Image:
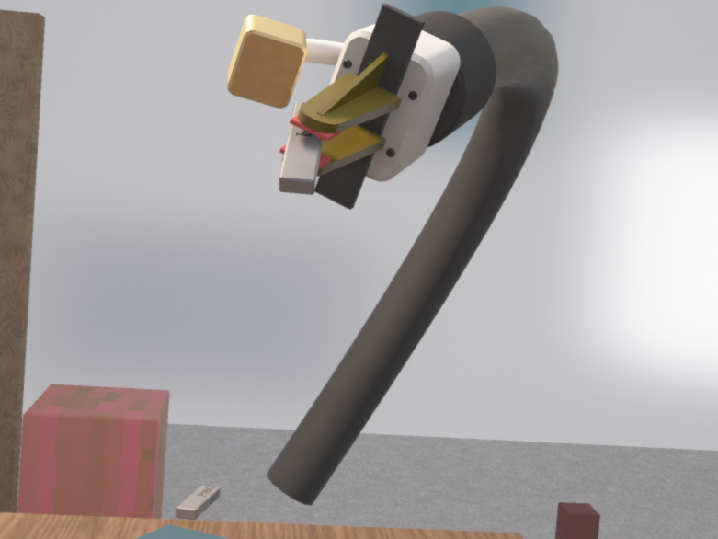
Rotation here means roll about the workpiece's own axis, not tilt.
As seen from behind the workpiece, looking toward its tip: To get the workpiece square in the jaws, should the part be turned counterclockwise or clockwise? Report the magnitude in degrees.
Counterclockwise, 16°
